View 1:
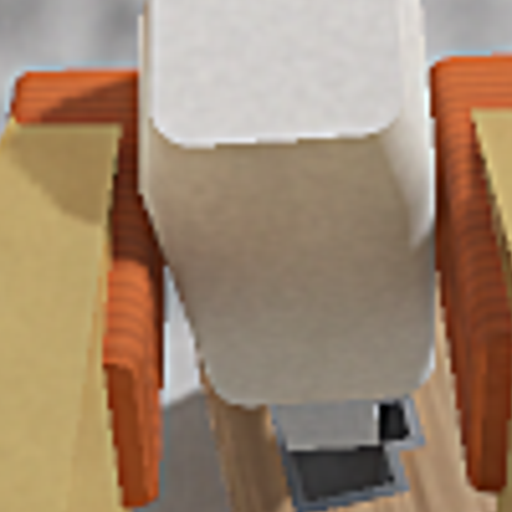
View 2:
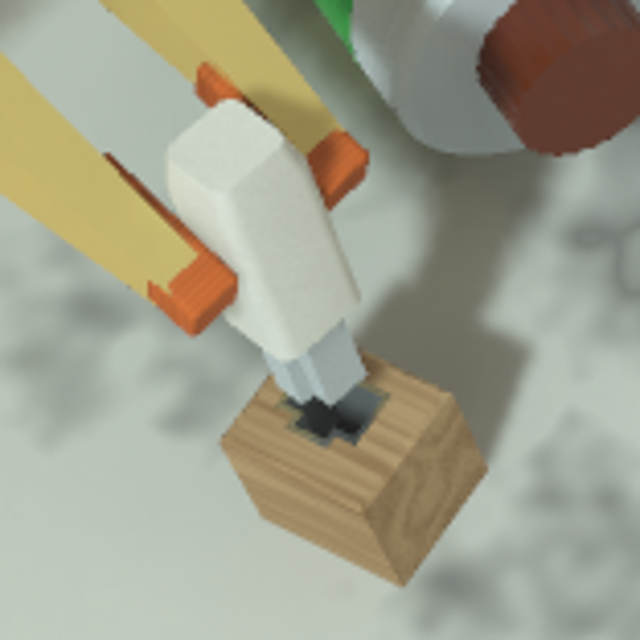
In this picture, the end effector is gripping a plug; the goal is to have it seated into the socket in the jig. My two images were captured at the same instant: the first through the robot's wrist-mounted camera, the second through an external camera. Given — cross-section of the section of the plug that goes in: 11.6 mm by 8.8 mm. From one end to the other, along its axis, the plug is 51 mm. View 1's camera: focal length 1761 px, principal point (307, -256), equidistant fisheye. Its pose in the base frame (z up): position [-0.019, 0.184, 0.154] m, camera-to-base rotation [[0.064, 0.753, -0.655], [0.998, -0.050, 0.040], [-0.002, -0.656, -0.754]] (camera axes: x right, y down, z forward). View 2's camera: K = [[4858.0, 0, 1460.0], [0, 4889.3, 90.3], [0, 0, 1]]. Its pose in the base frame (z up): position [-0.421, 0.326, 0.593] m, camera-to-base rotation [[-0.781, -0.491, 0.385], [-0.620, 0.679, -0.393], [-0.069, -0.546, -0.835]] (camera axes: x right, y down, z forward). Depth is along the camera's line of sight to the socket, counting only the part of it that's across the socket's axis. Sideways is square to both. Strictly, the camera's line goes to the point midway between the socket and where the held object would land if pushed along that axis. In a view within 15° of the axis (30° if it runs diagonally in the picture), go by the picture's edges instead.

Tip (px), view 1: (330, 373)
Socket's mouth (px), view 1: (331, 422)
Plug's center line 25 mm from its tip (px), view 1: (308, 243)
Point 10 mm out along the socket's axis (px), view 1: (332, 378)
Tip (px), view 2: (320, 369)
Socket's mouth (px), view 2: (333, 400)
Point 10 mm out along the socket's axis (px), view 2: (314, 364)
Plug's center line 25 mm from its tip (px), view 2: (275, 263)
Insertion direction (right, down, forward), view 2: [0.07, 0.55, 0.84]
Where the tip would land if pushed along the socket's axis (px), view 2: (338, 402)
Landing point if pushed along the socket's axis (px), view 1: (329, 414)
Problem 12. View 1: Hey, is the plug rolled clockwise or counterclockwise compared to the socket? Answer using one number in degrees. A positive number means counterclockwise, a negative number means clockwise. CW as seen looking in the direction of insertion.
-11
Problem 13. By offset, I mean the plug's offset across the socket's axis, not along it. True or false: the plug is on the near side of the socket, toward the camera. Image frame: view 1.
False
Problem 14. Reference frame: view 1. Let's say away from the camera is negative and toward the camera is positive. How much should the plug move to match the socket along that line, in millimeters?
+0.7 mm
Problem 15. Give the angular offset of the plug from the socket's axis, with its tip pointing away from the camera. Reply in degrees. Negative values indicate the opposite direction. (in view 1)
2
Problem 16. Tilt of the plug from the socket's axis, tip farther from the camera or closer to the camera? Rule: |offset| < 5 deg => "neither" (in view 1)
neither
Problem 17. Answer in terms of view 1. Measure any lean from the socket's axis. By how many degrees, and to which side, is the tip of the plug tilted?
3° to the right
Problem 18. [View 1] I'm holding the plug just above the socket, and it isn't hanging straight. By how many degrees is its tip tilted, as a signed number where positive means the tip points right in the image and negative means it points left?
3°
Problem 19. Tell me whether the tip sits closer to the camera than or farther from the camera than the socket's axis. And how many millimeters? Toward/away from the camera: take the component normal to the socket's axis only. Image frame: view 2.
0.6 mm closer
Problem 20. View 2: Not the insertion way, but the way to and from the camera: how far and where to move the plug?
0.6 mm farther from the camera
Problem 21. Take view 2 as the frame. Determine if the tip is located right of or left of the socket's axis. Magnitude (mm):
0.4 mm right
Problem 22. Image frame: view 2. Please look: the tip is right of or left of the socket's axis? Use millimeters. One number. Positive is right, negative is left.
0.4
